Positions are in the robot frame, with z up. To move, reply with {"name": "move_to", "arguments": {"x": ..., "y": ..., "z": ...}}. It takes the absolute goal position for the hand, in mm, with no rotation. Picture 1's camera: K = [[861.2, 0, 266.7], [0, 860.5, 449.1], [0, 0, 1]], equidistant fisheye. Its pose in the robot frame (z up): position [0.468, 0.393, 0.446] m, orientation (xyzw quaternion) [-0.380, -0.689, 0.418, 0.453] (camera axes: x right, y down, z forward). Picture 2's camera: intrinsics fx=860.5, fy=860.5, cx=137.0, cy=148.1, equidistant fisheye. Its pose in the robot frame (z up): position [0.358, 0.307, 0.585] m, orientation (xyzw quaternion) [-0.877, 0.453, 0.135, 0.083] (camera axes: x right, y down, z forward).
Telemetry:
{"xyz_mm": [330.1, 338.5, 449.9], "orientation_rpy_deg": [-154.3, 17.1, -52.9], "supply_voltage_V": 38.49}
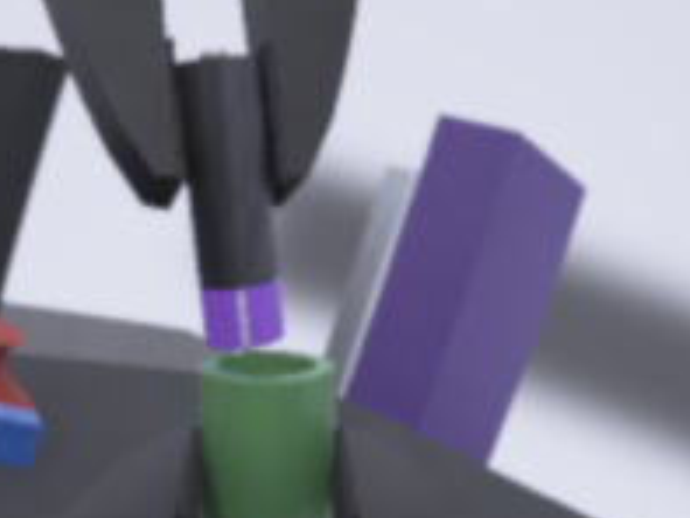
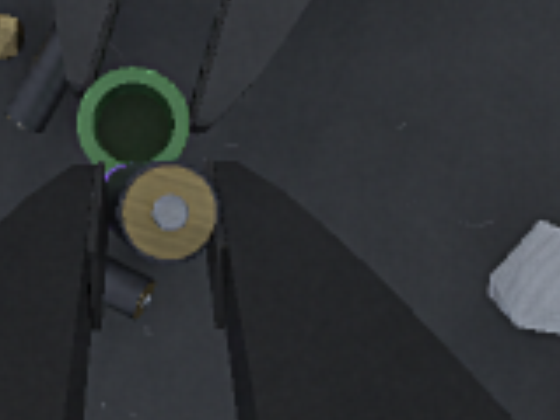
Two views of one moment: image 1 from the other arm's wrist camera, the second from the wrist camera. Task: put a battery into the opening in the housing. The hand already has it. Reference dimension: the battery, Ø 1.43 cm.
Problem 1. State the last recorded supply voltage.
38.49 V
